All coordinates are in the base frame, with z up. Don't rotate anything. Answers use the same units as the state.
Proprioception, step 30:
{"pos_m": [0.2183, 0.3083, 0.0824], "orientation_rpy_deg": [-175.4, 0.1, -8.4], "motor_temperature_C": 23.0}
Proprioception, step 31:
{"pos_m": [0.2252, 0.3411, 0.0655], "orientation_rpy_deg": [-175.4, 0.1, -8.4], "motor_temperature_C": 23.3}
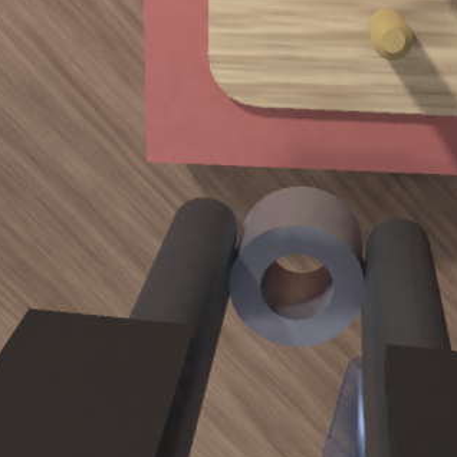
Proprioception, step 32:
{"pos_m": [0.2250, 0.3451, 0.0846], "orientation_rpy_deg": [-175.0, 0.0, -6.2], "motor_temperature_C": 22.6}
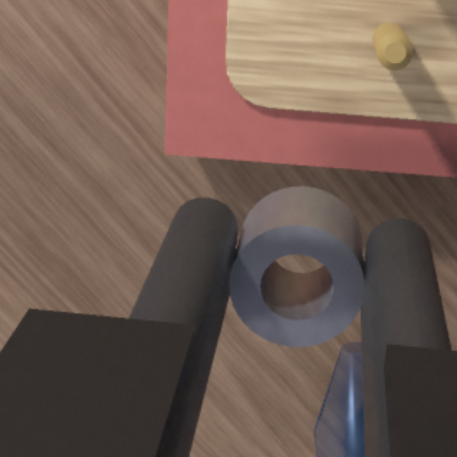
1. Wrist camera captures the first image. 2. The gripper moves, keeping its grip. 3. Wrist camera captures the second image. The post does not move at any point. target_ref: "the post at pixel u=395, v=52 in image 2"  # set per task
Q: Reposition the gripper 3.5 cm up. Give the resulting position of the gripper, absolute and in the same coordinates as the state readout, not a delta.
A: [0.2250, 0.3451, 0.1196]
